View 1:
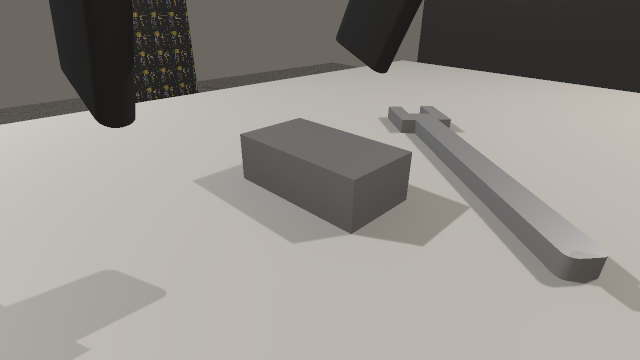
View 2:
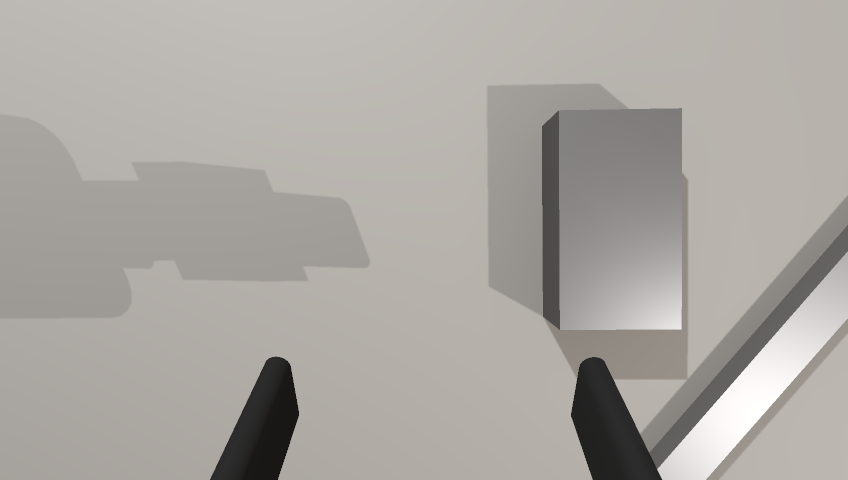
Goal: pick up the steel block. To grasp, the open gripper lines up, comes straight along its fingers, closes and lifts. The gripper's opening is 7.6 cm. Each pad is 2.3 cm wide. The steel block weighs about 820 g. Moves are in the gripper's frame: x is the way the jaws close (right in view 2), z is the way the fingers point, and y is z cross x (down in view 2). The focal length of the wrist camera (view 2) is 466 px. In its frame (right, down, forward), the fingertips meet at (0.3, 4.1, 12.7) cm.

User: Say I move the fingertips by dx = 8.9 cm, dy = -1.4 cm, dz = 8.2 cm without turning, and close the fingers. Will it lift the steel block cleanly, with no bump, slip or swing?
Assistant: No

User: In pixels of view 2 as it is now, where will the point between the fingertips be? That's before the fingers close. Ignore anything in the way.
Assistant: (648, 220)

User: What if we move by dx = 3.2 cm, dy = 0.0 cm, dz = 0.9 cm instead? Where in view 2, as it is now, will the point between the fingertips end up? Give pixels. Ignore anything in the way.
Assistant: (545, 367)
